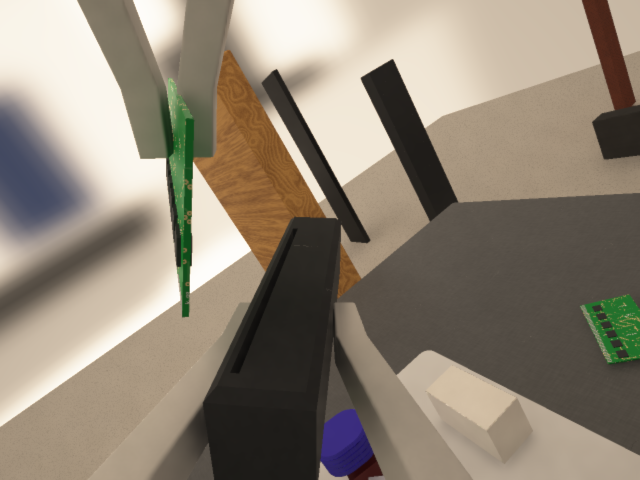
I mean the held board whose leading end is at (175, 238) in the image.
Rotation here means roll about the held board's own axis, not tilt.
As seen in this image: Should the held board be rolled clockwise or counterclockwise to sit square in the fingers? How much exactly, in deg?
Clockwise, 12°

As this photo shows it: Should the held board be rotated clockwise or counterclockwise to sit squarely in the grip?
Clockwise
